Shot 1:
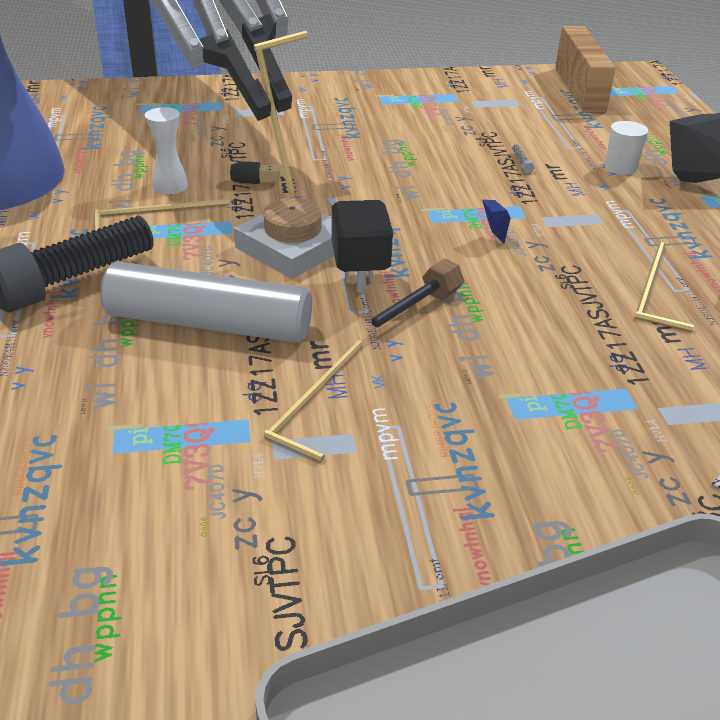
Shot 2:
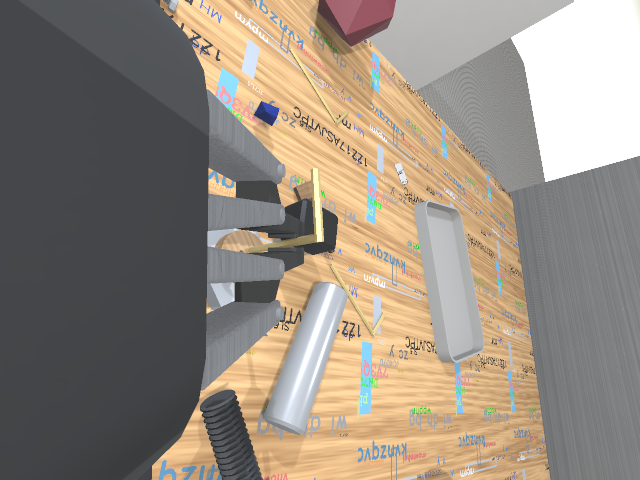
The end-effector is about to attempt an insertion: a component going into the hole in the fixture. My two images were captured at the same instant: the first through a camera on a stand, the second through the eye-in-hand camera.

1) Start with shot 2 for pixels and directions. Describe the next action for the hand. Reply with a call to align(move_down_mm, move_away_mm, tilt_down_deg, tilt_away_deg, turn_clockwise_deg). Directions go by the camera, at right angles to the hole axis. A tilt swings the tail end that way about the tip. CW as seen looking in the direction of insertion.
align(0.0, 0.1, -3, 16, -22)
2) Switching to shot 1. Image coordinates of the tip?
x=291, y=192
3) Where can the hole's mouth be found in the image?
x=292, y=207
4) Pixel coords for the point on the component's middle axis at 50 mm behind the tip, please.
x=270, y=101
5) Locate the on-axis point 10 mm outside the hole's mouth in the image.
x=291, y=191
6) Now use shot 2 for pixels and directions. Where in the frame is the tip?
x=250, y=250
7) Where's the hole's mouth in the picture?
x=241, y=253
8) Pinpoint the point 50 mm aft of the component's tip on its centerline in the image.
x=288, y=243
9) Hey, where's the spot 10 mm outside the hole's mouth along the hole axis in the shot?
x=251, y=250
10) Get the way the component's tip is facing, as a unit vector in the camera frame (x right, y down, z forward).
[-0.52, 0.09, 0.85]
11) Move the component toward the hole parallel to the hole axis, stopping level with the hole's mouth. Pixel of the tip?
x=241, y=253
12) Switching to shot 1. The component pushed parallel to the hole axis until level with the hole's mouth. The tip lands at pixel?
x=292, y=207
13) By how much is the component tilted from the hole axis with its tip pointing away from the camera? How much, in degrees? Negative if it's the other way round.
-11
